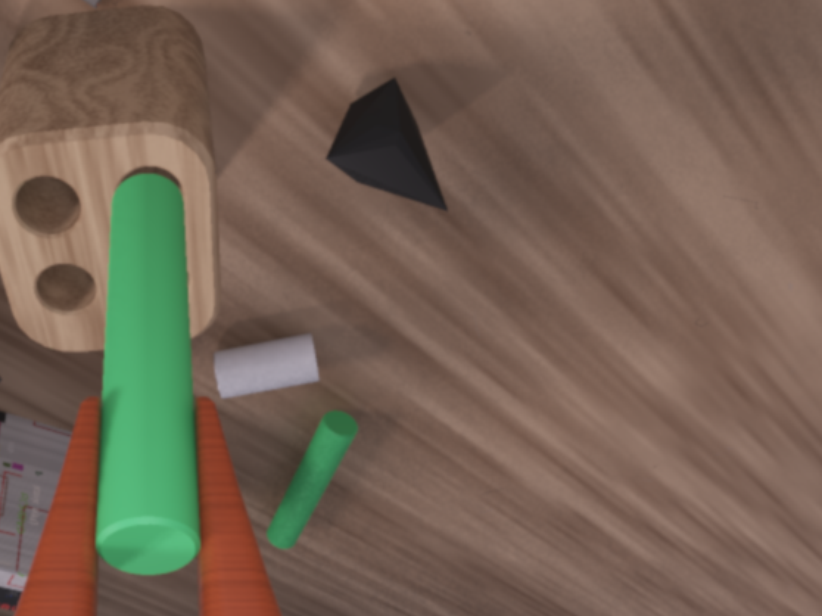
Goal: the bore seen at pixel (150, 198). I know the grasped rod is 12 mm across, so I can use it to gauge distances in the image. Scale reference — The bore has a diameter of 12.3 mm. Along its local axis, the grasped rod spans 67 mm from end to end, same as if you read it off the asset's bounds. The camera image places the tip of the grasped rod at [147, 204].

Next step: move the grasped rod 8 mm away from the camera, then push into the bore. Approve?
Yes. It's already straight, so go ahead.
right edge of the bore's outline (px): [183, 198]
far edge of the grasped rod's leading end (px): [147, 232]
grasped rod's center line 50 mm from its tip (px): [147, 435]
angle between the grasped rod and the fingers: 14°
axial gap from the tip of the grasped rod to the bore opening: 14 mm
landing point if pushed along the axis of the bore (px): [147, 158]
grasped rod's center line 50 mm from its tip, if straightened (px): [147, 430]
